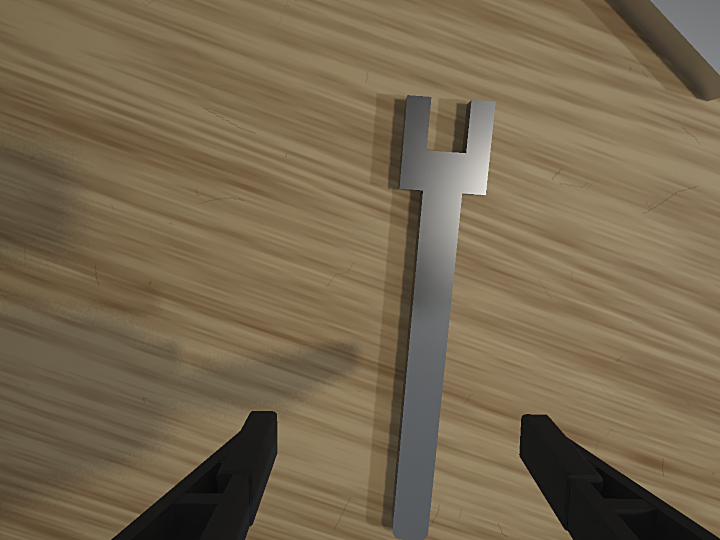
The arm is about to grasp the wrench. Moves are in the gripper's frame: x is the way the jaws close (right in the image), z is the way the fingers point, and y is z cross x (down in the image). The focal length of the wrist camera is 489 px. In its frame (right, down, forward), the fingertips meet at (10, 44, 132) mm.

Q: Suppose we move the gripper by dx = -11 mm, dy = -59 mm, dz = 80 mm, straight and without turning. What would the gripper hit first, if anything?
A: Nothing

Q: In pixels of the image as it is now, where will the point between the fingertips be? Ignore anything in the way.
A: (361, 209)

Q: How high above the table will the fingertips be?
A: 24 mm

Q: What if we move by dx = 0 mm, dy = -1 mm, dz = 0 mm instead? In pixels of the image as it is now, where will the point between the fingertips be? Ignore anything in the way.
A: (398, 432)

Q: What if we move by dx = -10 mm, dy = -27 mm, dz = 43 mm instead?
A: (363, 304)
